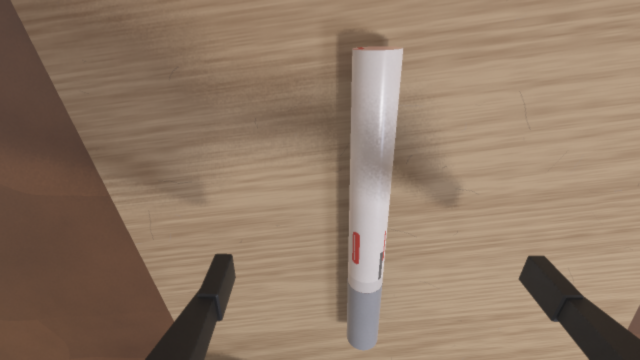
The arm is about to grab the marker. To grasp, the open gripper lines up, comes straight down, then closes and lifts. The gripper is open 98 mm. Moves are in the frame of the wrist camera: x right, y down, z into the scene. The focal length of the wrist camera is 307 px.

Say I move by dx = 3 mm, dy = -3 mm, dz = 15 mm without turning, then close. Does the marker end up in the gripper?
No
